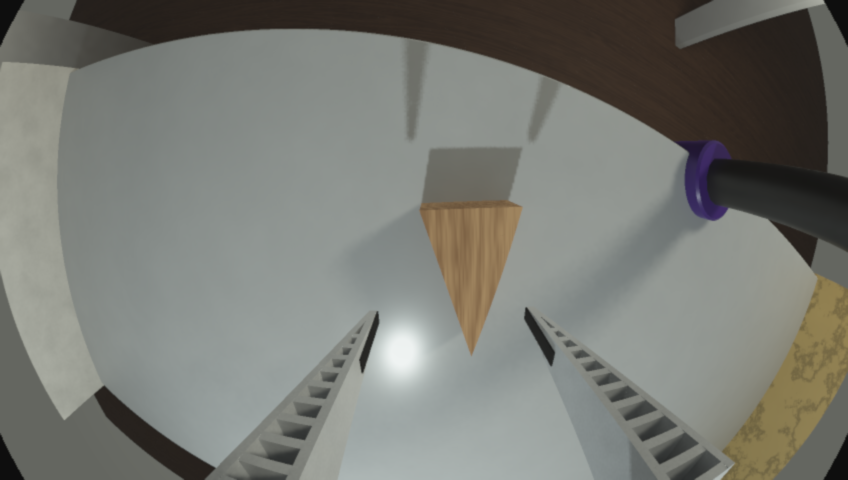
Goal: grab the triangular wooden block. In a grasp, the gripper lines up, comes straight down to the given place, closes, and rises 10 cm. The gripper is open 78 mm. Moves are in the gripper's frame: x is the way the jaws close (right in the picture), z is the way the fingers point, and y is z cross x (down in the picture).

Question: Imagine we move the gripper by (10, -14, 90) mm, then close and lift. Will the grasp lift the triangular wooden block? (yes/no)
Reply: yes
